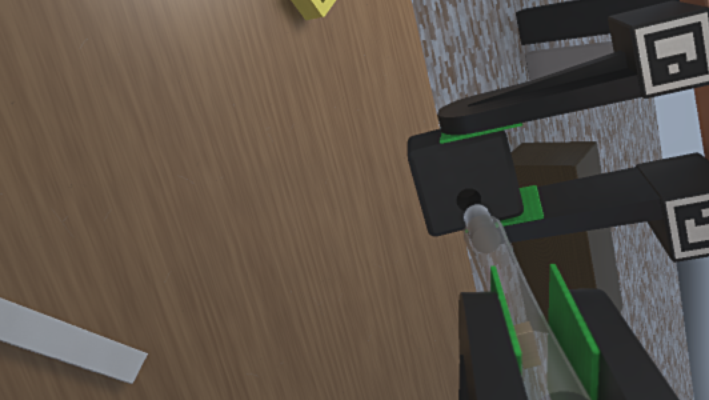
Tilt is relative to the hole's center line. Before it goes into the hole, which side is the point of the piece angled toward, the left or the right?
It's angled toward the left.
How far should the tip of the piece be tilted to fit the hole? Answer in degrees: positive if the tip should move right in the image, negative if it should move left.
+2°
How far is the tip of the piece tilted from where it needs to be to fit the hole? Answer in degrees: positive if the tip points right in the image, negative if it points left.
-2°
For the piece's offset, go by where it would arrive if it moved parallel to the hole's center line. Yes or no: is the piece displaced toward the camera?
Yes
